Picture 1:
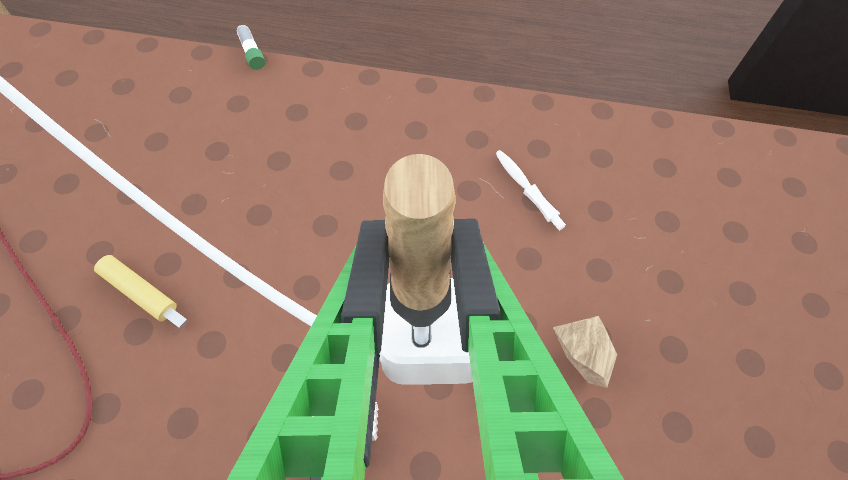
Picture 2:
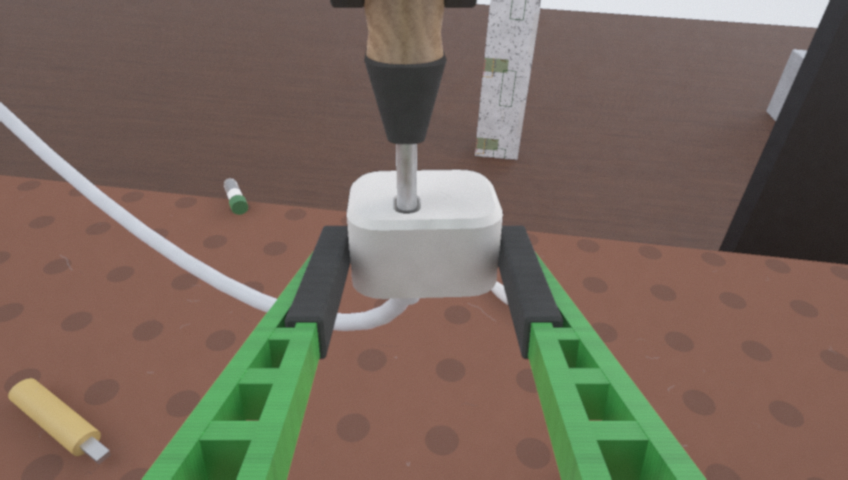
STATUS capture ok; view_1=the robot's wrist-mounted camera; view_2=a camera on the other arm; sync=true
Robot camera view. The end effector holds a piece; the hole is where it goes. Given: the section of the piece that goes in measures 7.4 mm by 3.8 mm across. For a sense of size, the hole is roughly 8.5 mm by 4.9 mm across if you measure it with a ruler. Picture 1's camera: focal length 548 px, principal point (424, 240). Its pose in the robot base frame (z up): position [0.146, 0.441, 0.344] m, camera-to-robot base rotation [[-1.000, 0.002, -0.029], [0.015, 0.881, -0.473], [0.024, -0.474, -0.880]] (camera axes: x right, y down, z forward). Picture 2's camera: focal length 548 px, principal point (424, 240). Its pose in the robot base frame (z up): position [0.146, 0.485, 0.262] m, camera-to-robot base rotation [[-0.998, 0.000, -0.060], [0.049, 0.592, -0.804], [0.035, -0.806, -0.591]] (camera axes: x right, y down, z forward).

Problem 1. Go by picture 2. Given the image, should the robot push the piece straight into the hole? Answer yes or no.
Yes. It's lined up and straight, so guide it straight in.

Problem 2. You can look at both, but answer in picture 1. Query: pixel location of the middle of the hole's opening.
(421, 332)

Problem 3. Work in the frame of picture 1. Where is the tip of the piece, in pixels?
(421, 332)

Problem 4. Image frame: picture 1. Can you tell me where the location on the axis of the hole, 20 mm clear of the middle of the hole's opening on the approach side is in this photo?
(420, 296)

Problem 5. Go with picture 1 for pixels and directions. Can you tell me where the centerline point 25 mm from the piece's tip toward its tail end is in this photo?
(420, 285)

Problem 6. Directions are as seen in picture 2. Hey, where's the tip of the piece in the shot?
(406, 202)

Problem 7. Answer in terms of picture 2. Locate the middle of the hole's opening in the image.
(406, 203)

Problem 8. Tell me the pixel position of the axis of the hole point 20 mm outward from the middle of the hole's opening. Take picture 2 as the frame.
(405, 102)

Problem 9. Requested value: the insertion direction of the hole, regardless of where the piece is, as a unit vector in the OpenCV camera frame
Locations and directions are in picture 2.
[0.00, 0.86, 0.51]

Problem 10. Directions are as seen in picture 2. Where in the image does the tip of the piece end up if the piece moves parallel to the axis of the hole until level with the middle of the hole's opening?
(406, 203)

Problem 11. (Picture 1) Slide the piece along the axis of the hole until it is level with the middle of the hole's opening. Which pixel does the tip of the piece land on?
(421, 332)
